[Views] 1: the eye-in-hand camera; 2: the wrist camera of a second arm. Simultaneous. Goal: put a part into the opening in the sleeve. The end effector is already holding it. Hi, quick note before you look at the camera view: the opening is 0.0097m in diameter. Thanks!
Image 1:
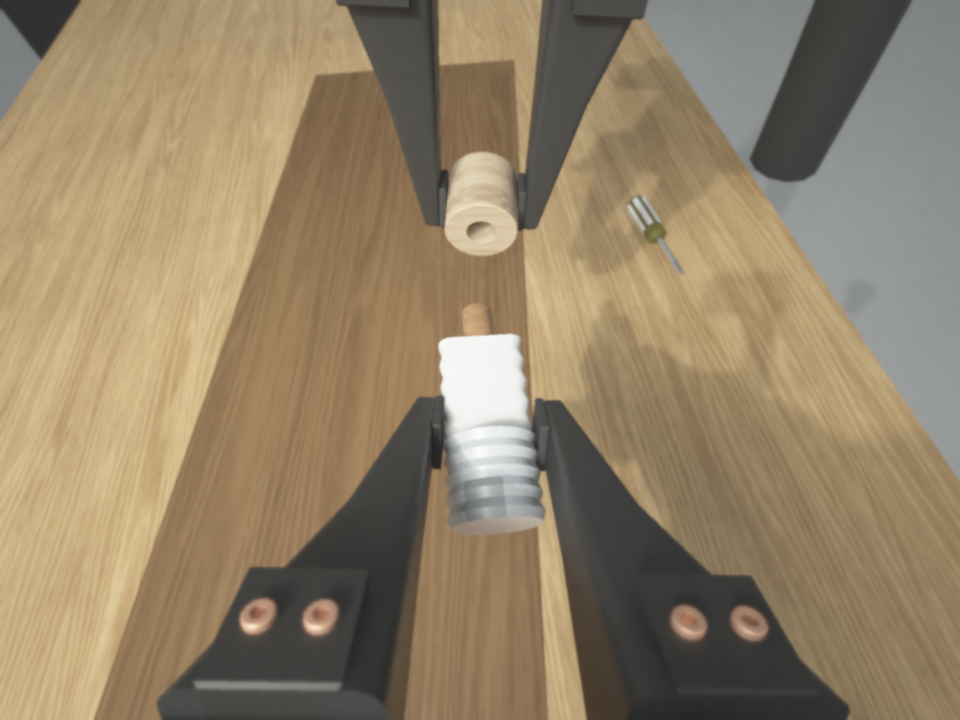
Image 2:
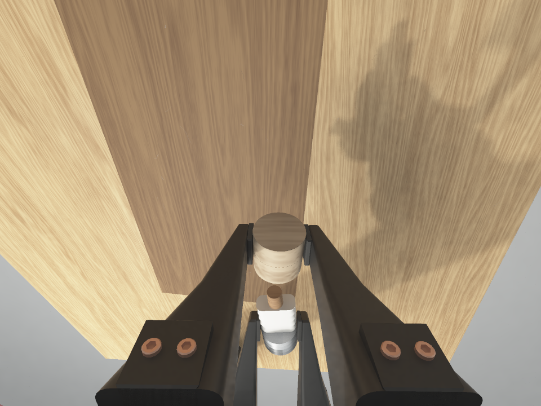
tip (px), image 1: x=476, y=311
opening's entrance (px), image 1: x=481, y=232
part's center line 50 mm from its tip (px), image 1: x=492, y=474
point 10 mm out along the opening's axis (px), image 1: x=480, y=256
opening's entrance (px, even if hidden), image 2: x=277, y=263
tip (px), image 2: x=274, y=291
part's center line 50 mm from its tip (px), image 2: x=279, y=330
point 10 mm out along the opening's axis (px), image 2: x=276, y=275
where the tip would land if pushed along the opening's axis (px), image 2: x=275, y=259
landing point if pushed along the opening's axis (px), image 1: x=478, y=237

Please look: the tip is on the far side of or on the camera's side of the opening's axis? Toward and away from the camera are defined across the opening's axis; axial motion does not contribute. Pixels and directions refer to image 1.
far side

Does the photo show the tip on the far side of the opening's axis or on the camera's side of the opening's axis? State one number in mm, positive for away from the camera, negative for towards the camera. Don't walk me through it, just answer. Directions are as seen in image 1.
2.3

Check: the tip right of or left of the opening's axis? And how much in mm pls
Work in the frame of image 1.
left, 0.7 mm

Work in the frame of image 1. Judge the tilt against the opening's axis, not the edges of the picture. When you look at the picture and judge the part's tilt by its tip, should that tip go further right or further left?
The tip should go further right.

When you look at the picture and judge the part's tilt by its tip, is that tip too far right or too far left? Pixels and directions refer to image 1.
The tip is too far left.

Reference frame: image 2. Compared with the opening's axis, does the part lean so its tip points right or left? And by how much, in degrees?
left, 6°

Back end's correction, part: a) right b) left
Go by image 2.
b
